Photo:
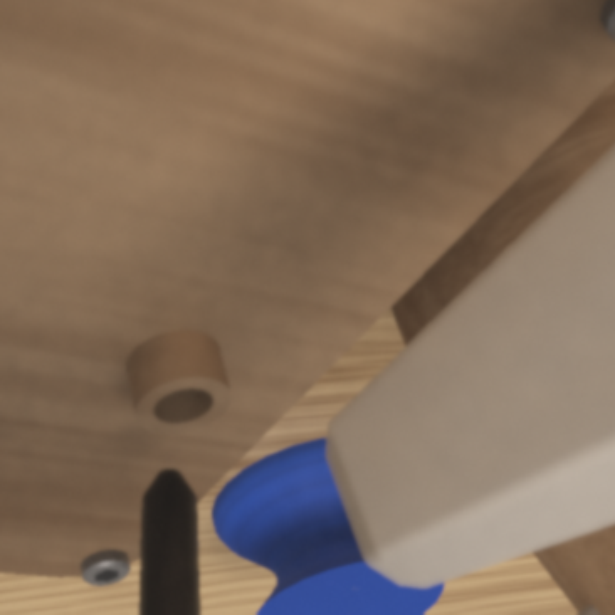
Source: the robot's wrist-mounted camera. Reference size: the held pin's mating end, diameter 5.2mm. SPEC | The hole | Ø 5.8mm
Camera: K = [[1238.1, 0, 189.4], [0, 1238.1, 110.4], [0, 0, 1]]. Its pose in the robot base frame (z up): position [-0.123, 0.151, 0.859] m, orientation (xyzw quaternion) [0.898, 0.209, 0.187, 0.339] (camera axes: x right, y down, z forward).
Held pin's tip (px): (169, 478)
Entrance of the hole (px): (183, 406)
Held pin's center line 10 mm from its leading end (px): (169, 559)
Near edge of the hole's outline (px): (180, 389)
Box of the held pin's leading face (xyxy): [156, 468, 183, 489]
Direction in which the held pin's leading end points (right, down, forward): [-0.02, -0.44, 0.90]
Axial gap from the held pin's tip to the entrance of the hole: 0.0037 m
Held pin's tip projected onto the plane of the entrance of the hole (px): (162, 444)
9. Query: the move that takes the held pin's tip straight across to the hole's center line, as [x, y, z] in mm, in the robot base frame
[-1.4, 6.4, 0.0]
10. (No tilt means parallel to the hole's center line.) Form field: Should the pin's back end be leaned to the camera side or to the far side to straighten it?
The back end should be leaned 19° to the far side.
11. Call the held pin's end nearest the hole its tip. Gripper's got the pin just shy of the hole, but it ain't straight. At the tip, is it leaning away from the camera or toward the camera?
Away
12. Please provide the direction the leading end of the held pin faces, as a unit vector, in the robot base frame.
[0.30, -0.18, -0.94]
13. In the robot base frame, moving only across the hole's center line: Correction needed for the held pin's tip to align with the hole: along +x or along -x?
-x
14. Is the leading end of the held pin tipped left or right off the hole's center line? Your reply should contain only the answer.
Right
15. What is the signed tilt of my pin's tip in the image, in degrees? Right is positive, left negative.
8°
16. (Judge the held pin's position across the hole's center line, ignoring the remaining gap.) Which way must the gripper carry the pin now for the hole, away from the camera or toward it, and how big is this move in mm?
Toward the camera, 6.0 mm.
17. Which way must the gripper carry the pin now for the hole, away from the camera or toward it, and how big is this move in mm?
Toward the camera, 6.0 mm.
